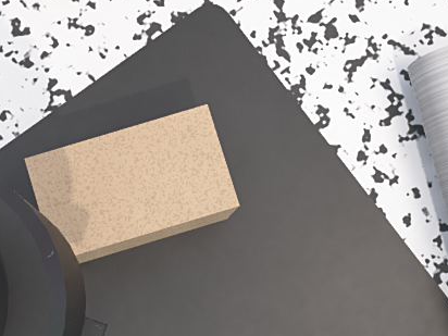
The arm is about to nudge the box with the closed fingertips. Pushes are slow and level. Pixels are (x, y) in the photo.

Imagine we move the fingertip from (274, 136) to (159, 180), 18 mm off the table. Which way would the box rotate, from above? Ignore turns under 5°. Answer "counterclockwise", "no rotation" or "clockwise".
no rotation

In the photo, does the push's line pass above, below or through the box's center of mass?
Through it

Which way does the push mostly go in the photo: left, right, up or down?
left
